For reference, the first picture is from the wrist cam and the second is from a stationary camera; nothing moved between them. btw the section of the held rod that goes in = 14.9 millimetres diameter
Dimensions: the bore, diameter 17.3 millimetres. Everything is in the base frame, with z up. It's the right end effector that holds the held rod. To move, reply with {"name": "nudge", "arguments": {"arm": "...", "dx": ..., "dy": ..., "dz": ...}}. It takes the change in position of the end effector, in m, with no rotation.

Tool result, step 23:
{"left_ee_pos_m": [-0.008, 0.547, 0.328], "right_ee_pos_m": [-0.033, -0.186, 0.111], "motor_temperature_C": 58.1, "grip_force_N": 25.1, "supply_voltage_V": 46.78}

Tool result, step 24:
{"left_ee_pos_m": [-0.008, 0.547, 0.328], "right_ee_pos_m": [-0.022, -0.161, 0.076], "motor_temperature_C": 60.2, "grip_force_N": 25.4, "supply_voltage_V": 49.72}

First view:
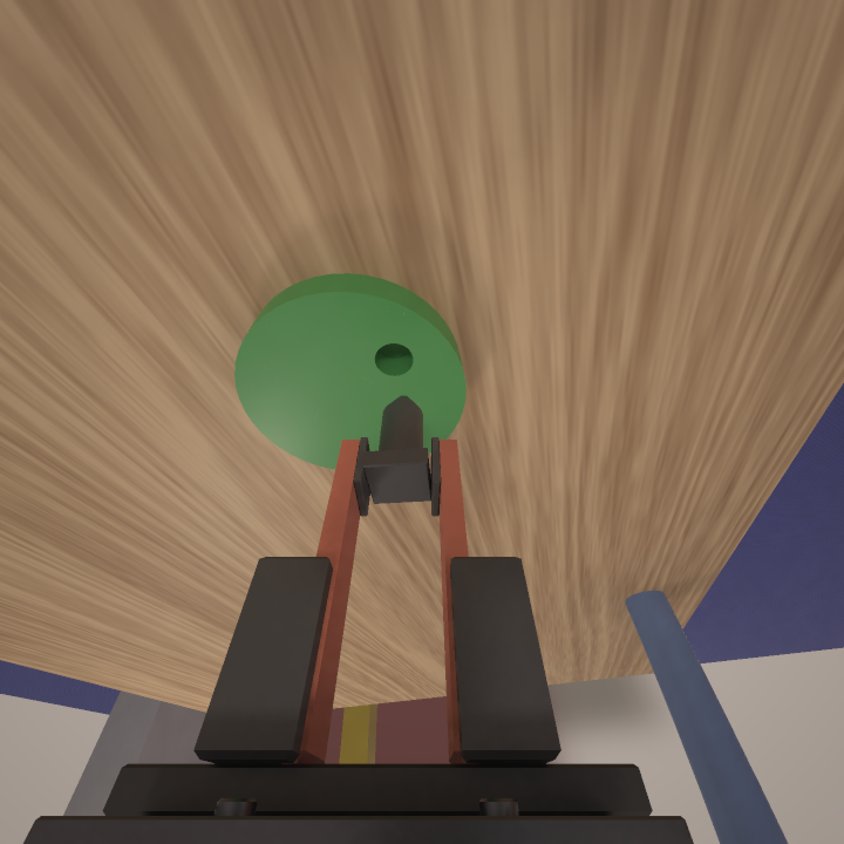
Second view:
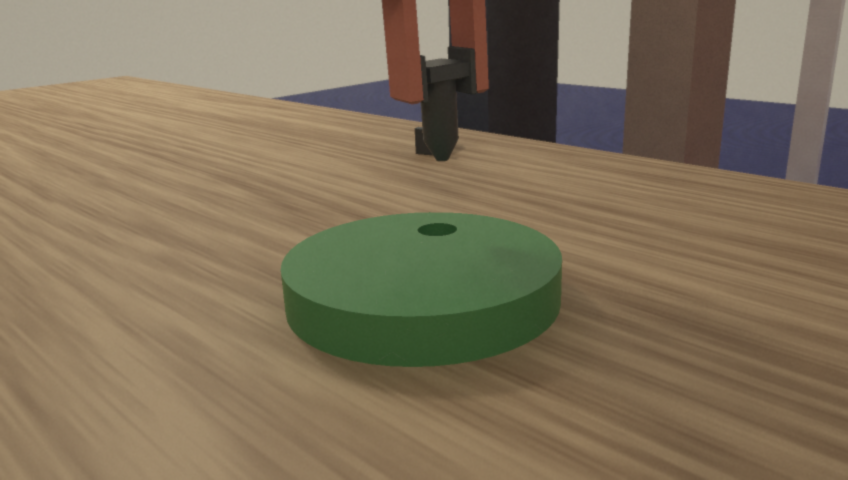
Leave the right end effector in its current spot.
{"name": "nudge", "arguments": {"arm": "right", "dx": 0.000, "dy": 0.000, "dz": 0.000}}
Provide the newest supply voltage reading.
49.72 V
